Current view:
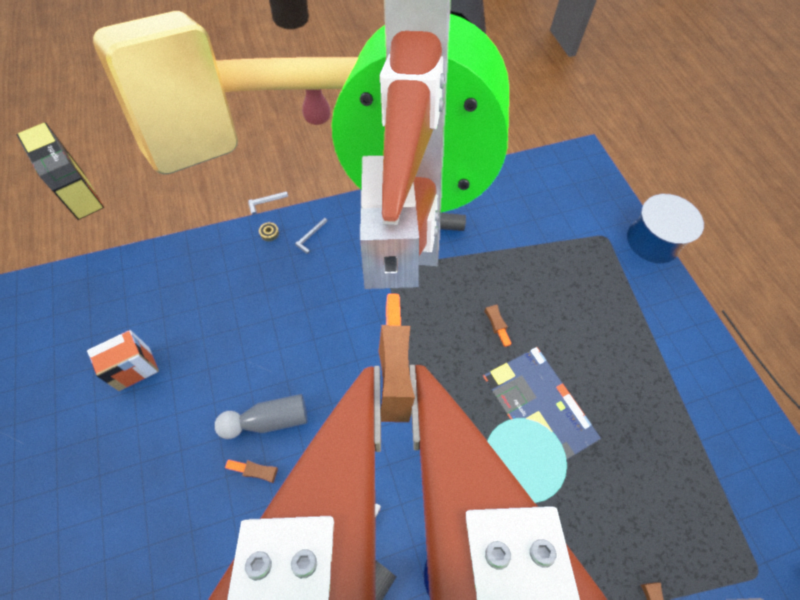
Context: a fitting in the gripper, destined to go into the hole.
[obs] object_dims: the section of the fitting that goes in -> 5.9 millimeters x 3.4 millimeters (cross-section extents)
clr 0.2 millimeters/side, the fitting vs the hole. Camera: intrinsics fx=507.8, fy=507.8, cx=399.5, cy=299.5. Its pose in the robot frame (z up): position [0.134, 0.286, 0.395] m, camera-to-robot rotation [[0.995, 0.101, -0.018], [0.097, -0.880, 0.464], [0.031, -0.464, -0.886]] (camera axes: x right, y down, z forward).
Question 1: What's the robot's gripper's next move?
Turn the fitting 7 degrees counterclockwise, as seen from its rear end. Shift the fitting 5 mm towards the camera. Then slide it straight in.
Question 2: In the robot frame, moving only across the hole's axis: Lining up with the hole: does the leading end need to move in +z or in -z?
+z
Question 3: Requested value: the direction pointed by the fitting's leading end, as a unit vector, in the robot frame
[-0.12, 0.95, -0.30]
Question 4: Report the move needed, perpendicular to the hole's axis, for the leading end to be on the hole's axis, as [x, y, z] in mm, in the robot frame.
[-0.5, 1.3, 4.4]
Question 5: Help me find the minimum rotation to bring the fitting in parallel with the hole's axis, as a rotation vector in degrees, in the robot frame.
[0, 0, 0]
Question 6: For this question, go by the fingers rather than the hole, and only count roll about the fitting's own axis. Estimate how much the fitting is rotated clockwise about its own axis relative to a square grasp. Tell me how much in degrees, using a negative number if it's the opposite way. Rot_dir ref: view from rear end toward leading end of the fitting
+7
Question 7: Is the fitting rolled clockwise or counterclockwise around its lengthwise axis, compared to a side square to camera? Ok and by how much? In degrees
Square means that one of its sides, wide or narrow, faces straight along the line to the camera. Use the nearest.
clockwise, 7 degrees
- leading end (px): [392, 300]
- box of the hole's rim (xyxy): [383, 256, 397, 272]
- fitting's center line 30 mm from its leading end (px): [395, 387]
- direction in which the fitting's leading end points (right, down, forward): [-0.04, -0.71, 0.70]
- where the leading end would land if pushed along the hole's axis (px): [391, 276]
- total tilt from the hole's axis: 0 degrees
